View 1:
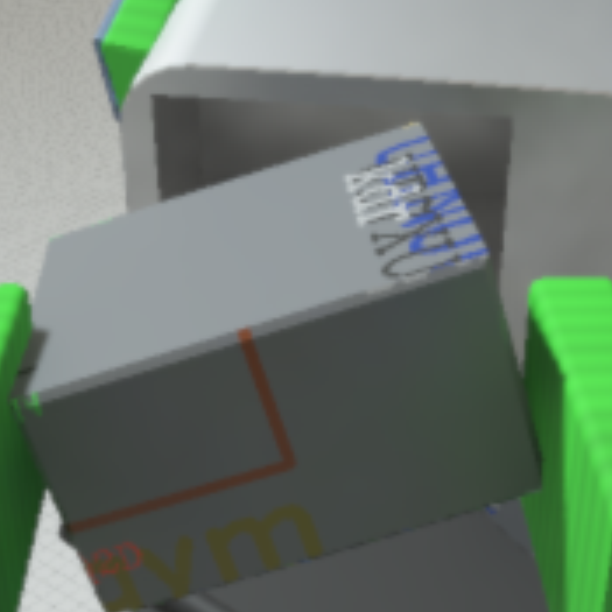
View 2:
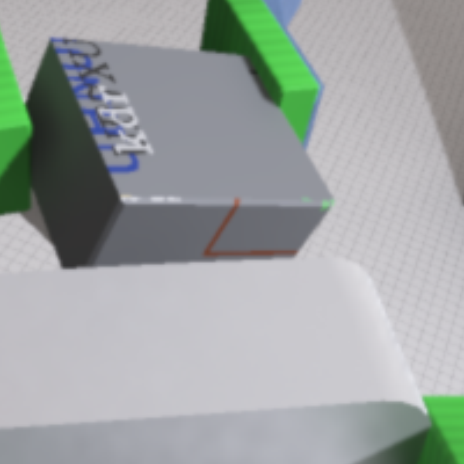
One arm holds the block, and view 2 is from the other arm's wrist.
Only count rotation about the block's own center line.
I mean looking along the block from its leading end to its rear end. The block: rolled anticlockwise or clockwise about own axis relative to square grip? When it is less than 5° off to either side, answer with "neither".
Clockwise

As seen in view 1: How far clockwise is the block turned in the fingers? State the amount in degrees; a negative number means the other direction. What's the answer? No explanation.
-17

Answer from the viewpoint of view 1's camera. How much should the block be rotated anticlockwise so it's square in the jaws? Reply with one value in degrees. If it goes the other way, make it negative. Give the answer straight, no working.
-17

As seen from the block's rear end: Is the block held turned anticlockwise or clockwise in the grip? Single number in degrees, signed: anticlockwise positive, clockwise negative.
17
